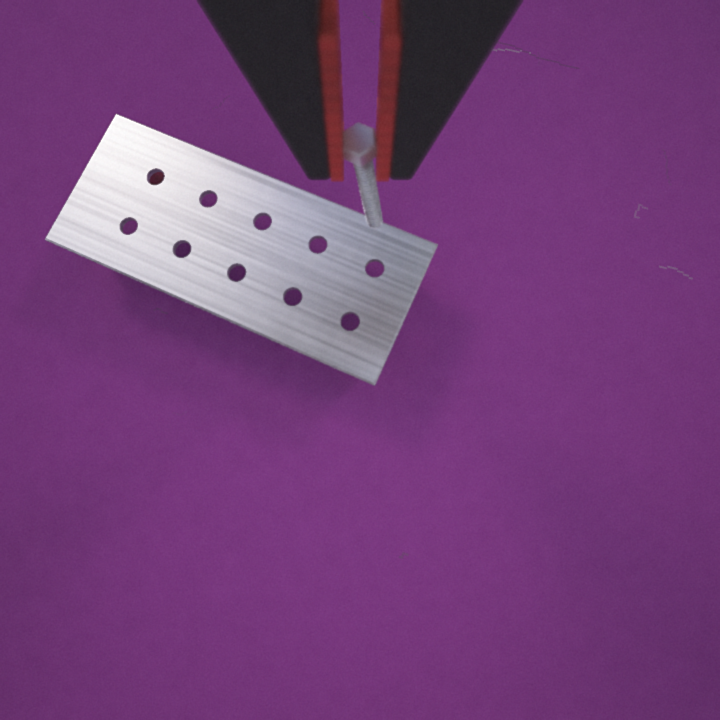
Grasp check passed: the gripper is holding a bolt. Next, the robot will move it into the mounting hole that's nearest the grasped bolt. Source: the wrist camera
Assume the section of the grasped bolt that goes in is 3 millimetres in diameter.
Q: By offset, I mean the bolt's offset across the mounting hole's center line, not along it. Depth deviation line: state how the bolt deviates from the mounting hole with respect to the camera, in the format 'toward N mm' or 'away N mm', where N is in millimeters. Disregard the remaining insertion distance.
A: away 2 mm
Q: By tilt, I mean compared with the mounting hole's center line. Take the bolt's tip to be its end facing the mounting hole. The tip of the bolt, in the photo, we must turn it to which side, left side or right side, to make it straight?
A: left
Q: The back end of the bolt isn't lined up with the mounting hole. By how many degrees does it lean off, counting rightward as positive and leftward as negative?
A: -4°
